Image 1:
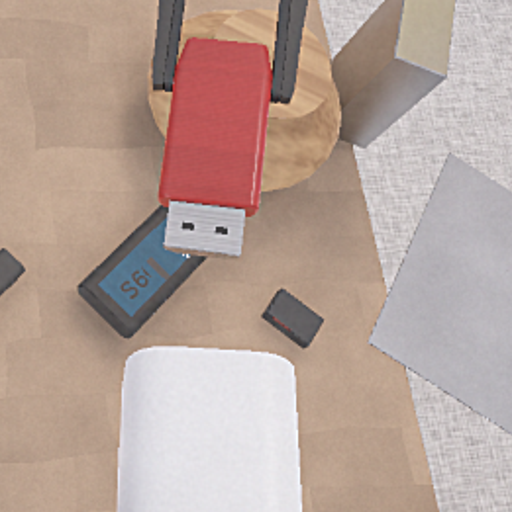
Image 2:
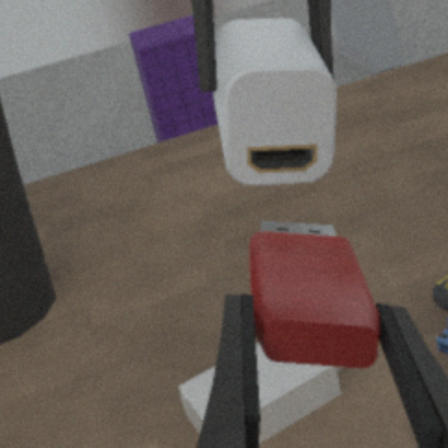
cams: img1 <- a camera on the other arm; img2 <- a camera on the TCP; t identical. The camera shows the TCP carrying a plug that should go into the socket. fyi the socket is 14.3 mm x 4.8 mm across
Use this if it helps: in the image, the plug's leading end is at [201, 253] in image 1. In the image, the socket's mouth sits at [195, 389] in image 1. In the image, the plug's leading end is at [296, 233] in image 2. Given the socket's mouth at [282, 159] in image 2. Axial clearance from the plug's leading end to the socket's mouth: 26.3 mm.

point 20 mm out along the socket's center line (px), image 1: [195, 279]
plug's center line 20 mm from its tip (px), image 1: [213, 152]
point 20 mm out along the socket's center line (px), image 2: [297, 206]
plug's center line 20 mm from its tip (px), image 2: [305, 277]
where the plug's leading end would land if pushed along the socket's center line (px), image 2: [276, 167]
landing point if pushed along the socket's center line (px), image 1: [201, 393]

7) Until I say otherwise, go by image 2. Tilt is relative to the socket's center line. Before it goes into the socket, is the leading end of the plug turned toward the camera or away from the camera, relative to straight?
away

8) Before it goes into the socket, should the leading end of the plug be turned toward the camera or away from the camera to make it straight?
toward

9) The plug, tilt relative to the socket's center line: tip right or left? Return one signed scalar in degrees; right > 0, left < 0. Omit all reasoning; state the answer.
1

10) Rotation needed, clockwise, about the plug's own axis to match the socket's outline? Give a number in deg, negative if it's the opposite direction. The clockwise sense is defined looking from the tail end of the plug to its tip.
-4

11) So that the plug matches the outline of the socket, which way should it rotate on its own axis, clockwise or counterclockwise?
counterclockwise

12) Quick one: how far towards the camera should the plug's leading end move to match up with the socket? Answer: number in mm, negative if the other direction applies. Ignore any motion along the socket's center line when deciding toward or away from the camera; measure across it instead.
2

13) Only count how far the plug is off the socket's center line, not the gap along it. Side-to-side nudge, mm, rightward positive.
2 mm
